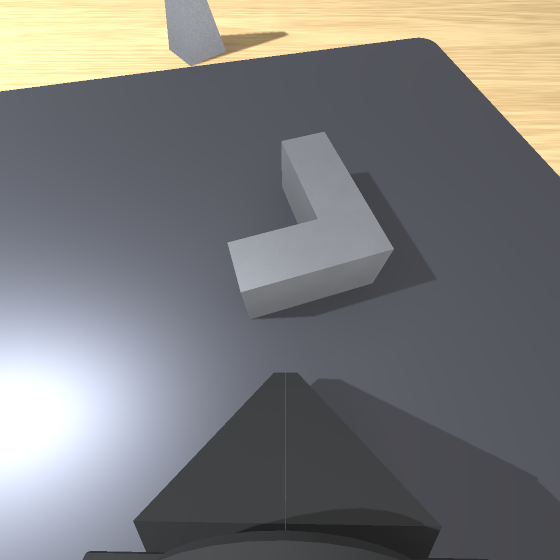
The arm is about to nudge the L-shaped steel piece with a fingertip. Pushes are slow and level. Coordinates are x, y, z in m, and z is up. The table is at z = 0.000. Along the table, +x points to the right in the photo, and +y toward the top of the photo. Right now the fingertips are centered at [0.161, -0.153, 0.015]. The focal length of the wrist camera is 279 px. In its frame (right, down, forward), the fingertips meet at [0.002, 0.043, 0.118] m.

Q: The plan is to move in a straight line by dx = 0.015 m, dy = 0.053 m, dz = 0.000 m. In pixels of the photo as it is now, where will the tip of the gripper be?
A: [315, 271]

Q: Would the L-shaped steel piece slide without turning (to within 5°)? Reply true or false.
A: true

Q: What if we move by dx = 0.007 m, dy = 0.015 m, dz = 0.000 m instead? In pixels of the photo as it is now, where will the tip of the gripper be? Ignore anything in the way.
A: [301, 346]

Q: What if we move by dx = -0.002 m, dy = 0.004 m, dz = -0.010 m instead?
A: [281, 376]

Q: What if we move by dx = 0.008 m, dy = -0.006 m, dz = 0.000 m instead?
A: [305, 398]
